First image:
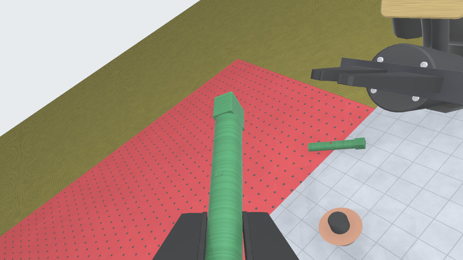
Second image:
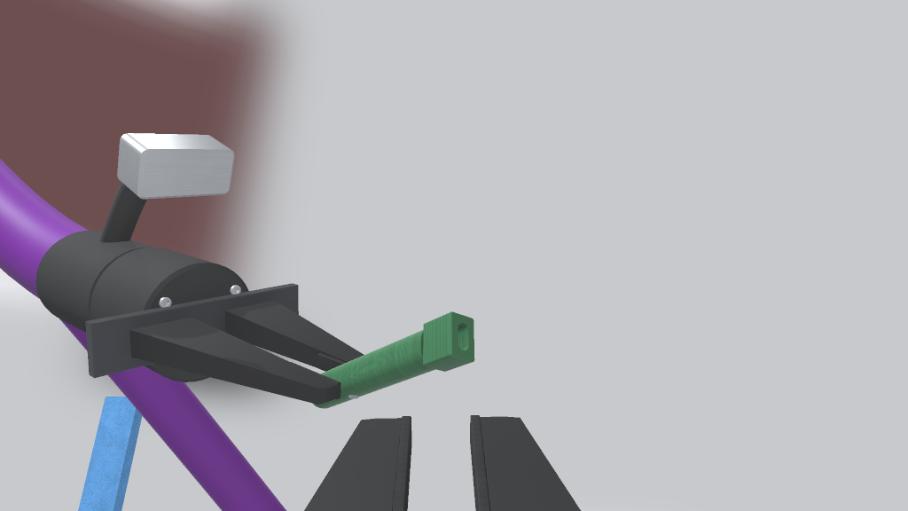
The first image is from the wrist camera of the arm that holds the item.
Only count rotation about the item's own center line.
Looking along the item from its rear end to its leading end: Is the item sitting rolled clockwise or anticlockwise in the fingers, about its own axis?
anticlockwise

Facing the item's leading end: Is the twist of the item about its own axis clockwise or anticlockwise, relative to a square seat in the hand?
clockwise
